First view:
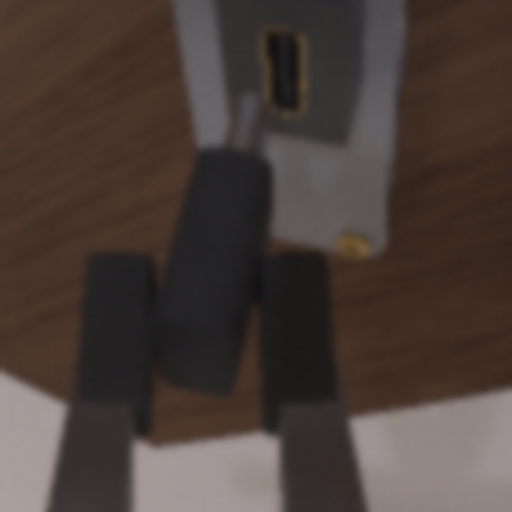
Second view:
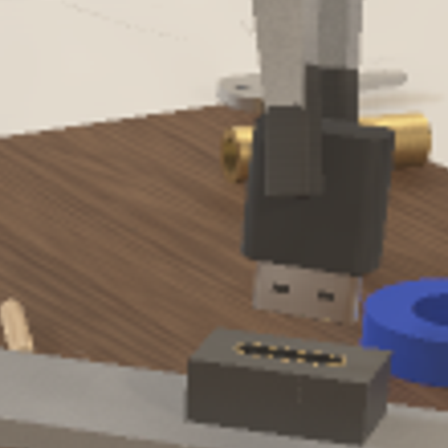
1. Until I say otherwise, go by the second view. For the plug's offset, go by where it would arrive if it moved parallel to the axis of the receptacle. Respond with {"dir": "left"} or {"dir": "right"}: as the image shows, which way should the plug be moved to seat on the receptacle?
{"dir": "left"}
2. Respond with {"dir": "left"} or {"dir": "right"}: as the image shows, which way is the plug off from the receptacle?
{"dir": "right"}
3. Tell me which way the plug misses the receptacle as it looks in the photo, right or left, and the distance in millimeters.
Right, 1.8 millimeters
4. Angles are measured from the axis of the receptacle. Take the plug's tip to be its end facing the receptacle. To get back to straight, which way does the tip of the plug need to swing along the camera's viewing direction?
Away from the camera
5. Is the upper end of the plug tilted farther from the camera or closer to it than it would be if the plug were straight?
farther
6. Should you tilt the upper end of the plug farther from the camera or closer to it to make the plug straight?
closer
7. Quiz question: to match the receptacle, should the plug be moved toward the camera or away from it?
Away from it
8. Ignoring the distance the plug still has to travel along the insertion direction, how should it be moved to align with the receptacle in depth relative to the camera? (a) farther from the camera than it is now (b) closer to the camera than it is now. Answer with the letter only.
a
